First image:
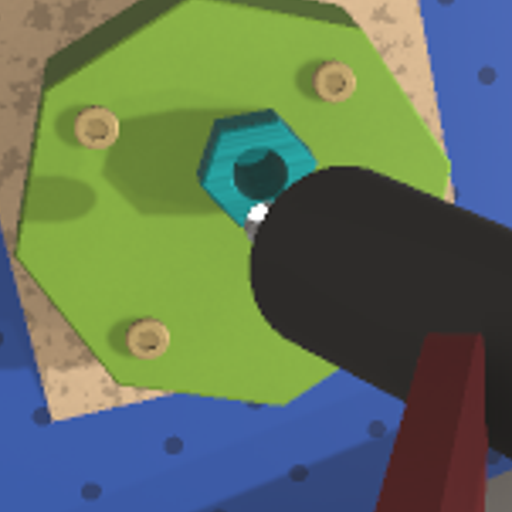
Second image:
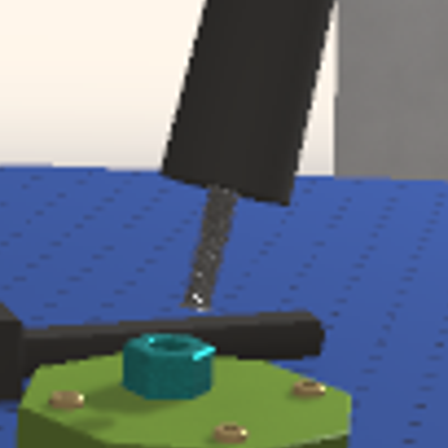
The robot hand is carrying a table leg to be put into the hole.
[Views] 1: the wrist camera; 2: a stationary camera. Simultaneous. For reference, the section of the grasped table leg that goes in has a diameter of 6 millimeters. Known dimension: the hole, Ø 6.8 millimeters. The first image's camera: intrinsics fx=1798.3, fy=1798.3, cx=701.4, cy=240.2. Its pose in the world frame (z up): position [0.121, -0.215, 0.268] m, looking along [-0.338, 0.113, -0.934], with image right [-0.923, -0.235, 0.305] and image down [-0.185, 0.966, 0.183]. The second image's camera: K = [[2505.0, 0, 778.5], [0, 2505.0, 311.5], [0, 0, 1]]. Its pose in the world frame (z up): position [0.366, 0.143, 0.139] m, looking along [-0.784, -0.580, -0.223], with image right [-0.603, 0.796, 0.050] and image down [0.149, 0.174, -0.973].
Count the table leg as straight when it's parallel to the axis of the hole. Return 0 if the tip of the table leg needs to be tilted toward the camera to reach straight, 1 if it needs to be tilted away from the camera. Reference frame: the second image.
1
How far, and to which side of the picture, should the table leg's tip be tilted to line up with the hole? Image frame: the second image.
9° to the right
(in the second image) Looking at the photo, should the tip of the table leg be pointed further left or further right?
It should be pointed further right.
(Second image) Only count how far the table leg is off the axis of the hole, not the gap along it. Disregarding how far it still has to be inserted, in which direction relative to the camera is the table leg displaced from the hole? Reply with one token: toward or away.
toward
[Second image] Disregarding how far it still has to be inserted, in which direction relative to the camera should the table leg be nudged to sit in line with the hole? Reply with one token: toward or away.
away
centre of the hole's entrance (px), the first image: [259, 174]
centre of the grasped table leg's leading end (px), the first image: [265, 224]
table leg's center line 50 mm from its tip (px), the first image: [464, 318]
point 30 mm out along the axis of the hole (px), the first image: [284, 235]
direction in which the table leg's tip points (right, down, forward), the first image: [-0.60, -0.20, 0.77]
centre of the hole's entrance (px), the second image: [169, 344]
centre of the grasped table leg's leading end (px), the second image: [195, 309]
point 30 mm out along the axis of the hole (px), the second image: [182, 171]
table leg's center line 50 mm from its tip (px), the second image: [265, 22]
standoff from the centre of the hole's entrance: 7.2 mm
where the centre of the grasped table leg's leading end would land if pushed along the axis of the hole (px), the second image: [192, 350]
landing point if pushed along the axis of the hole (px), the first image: [260, 209]
